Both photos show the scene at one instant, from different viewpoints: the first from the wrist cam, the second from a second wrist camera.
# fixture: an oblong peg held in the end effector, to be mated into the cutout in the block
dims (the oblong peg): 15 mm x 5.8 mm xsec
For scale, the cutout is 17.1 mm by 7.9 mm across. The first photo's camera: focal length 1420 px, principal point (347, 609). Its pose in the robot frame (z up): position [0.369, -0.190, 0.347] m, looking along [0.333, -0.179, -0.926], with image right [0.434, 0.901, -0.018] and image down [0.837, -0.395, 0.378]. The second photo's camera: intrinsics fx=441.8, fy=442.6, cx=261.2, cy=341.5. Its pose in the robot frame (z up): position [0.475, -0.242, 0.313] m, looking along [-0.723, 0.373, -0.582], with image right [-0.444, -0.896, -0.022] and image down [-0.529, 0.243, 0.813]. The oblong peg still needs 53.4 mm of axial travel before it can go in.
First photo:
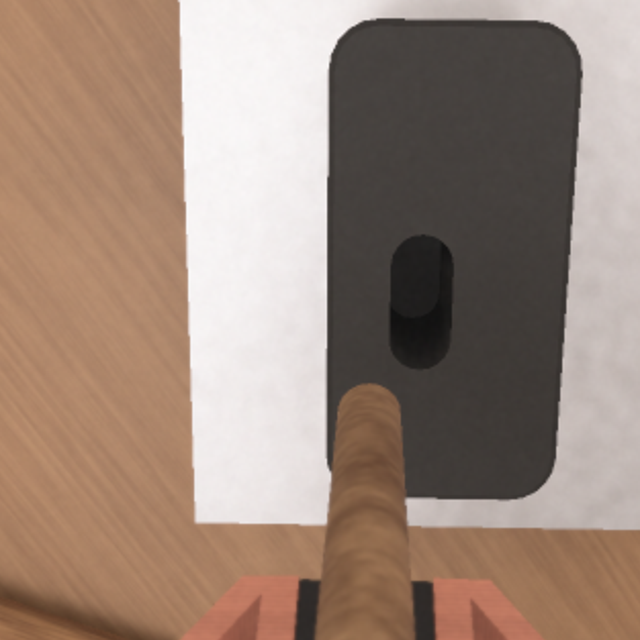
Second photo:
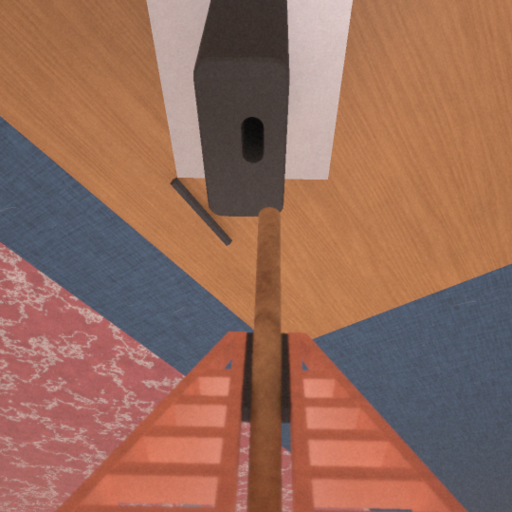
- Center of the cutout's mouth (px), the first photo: (421, 303)
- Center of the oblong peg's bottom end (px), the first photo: (368, 462)
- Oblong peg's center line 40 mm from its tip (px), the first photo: (365, 627)
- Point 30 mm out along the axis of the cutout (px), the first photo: (429, 353)
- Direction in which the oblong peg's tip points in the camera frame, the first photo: [0.02, -0.38, 0.93]
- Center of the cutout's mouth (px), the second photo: (252, 140)
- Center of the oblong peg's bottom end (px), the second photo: (269, 230)
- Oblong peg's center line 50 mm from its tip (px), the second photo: (266, 392)
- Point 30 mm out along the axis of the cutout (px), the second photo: (249, 193)
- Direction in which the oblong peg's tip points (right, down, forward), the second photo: [0.02, -0.81, 0.58]
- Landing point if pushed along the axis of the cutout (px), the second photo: (271, 125)
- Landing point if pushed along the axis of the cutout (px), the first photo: (370, 345)

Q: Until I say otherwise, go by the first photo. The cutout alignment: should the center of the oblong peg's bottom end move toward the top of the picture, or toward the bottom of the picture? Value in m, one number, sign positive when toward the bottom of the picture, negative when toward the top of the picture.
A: -0.0054

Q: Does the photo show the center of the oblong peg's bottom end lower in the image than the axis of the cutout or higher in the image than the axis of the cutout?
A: Lower

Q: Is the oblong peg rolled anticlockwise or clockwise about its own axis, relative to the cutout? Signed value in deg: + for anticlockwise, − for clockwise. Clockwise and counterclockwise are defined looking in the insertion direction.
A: 0

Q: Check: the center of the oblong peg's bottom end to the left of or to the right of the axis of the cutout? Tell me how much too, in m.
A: Left, 0.0064 m

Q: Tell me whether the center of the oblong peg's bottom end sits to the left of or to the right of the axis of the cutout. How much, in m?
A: Left, 0.0064 m

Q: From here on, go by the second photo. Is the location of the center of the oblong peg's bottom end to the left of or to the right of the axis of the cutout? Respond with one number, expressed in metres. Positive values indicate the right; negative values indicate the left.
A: 0.0062

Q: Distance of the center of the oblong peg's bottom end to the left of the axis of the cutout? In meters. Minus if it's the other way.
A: -0.0062

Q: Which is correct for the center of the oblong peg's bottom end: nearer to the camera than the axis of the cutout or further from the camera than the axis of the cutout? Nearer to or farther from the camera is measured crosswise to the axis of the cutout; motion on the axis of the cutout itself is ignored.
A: Nearer

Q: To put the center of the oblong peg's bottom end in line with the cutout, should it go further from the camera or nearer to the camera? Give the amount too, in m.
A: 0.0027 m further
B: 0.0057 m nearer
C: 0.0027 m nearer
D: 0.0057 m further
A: D
